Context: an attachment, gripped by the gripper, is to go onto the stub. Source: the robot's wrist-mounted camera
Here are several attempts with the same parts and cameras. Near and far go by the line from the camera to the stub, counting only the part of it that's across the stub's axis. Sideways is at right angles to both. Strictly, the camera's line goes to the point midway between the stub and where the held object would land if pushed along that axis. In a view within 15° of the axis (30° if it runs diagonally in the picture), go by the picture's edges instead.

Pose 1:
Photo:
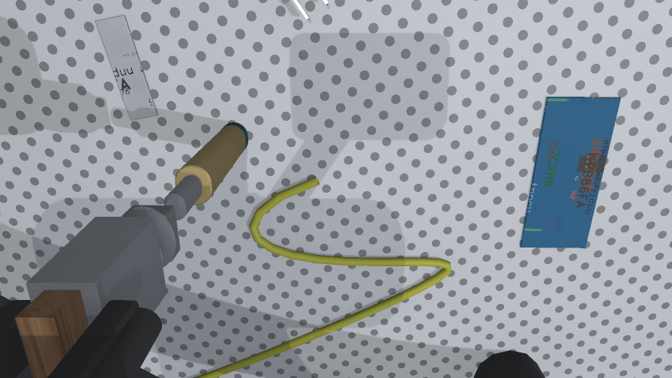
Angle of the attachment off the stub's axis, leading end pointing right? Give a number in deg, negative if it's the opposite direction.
0
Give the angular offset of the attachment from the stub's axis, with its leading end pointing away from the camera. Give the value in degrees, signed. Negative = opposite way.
0
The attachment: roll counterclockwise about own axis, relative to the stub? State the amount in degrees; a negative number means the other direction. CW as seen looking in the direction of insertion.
0
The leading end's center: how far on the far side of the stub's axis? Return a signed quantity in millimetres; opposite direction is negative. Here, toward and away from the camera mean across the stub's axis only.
0

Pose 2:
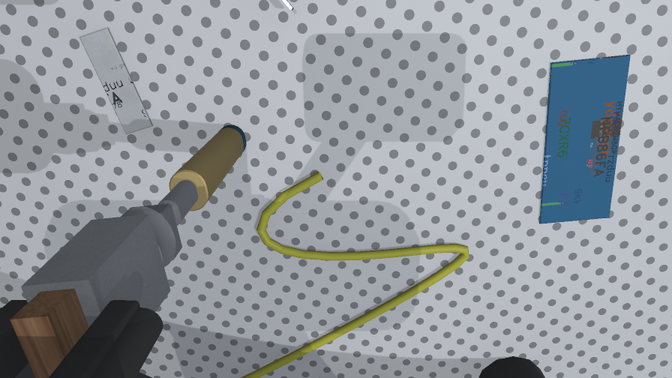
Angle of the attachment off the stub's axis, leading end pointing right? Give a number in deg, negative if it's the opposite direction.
0
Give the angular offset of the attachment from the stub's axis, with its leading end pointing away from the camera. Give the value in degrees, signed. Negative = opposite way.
0
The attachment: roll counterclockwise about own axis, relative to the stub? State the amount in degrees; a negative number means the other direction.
0
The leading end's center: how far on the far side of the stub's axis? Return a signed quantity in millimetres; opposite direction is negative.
0

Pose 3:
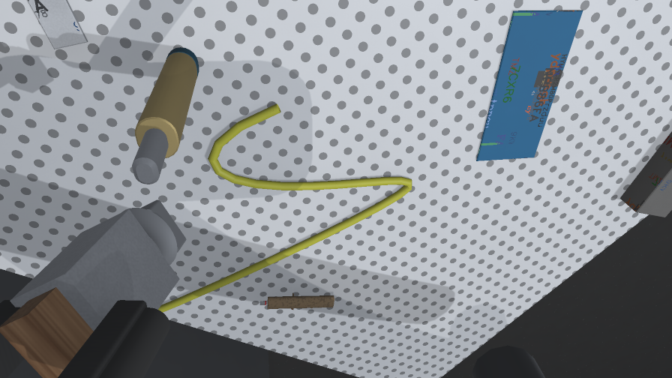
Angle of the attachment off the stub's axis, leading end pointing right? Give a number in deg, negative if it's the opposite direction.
14
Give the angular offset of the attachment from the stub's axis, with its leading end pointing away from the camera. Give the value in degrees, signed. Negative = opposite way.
9
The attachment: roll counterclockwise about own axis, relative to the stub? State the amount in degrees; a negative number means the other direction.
27
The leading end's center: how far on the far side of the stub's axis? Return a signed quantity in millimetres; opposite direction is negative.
13

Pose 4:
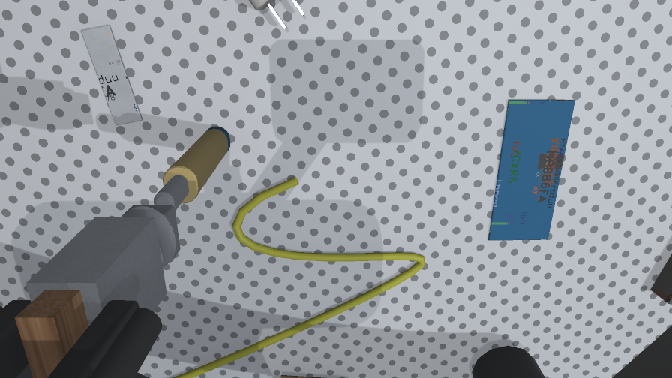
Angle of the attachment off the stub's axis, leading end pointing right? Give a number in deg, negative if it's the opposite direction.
3
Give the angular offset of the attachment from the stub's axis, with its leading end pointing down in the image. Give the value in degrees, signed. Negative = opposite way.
-1
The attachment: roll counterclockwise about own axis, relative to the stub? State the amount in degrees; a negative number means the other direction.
0
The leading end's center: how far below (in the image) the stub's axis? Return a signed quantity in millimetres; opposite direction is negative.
-4

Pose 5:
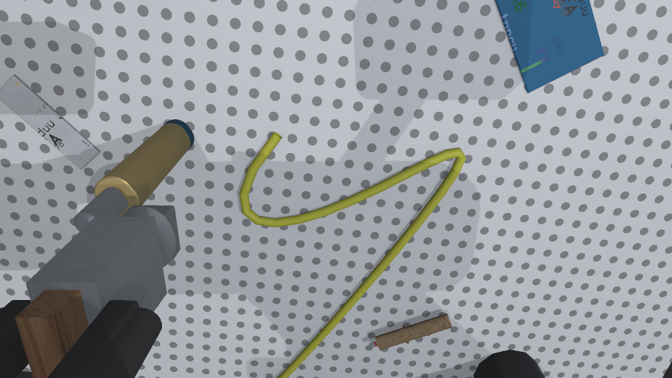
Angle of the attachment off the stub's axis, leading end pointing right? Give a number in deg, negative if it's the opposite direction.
4
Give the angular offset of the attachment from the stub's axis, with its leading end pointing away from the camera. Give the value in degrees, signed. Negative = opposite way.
1
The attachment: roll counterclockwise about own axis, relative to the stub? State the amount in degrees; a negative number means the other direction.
-29
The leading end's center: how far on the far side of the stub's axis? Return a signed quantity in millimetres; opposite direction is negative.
-18

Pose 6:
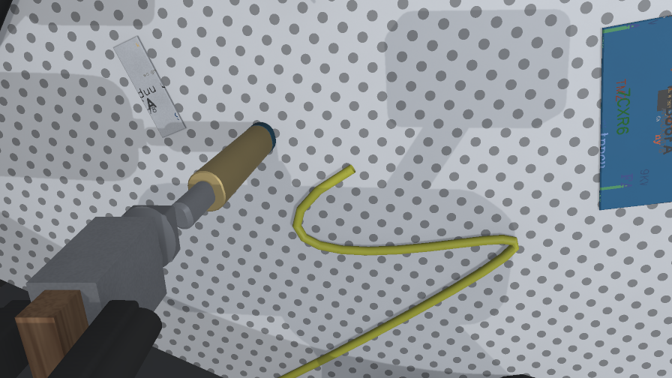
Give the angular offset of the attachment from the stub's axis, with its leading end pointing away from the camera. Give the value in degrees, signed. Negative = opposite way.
6
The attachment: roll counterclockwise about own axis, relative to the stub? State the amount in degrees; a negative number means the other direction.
-12
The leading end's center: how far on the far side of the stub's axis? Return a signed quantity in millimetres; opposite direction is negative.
1

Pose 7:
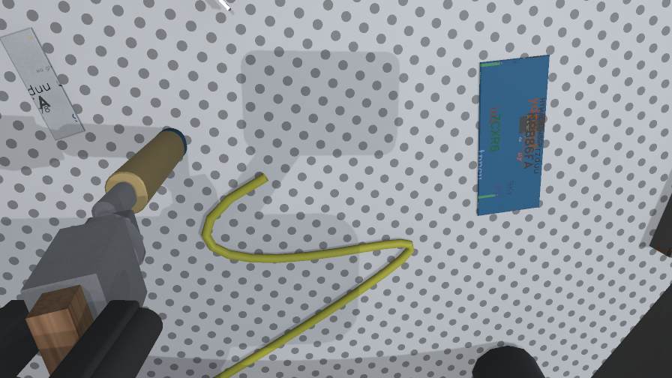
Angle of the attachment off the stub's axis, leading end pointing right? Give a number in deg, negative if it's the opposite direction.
-8
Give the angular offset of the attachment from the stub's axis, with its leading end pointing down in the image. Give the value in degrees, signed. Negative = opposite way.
1
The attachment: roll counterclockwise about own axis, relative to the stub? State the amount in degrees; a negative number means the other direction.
1
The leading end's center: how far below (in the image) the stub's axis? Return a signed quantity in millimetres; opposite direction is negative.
4

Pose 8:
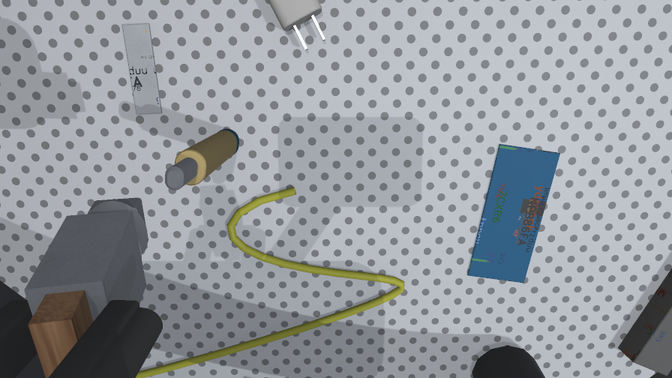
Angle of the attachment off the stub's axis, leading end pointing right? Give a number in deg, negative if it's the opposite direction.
-12
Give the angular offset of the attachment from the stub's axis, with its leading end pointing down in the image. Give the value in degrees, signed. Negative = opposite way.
-10
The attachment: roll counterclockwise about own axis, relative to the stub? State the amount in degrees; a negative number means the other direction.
8
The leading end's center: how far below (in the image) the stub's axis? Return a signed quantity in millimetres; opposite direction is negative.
3
